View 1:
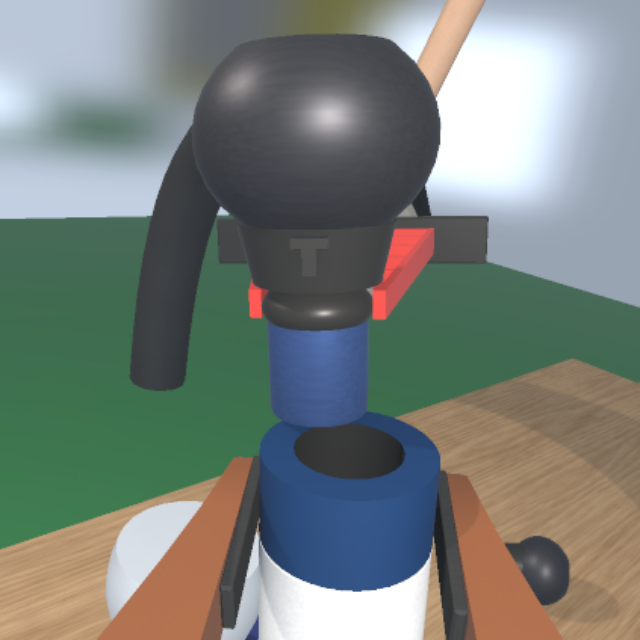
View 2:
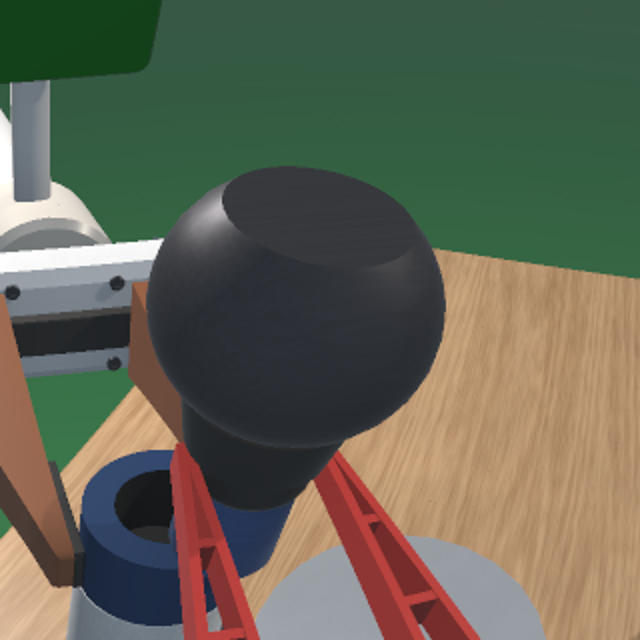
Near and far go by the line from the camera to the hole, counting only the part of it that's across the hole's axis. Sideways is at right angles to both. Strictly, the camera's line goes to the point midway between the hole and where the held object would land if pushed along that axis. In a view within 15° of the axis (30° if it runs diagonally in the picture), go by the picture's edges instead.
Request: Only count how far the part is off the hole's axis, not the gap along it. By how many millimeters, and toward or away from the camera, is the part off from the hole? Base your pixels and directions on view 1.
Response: 14.1 mm away from the camera.

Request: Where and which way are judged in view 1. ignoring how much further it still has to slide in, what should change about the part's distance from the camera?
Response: make it closer

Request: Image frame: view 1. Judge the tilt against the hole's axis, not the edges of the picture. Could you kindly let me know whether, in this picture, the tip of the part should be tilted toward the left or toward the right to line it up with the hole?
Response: The tip should be tilted toward the left.

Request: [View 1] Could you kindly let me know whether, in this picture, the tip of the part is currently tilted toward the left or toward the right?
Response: The tip is tilted toward the right.

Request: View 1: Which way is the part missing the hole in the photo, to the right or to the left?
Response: It's missing it to the left.

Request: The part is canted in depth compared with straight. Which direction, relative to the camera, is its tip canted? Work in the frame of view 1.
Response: Toward the camera

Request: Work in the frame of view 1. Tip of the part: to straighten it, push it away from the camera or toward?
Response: Away

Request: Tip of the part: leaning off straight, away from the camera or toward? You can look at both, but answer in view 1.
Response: Toward
